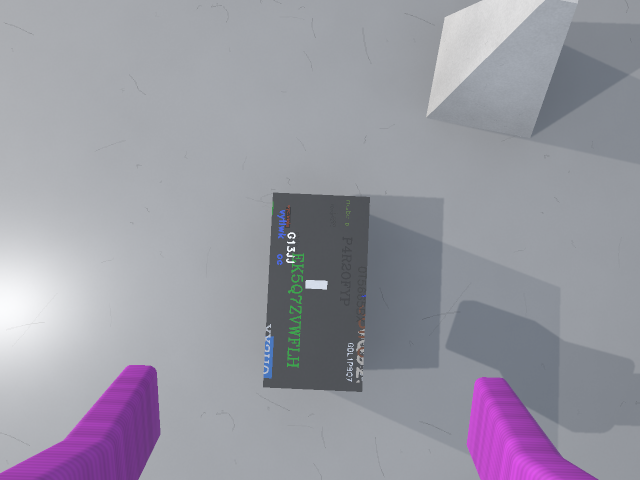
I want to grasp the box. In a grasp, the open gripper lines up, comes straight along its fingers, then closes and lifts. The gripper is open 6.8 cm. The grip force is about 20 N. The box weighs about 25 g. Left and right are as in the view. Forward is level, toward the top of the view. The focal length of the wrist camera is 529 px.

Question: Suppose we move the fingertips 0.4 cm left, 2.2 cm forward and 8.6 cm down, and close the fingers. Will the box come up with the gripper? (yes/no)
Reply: yes
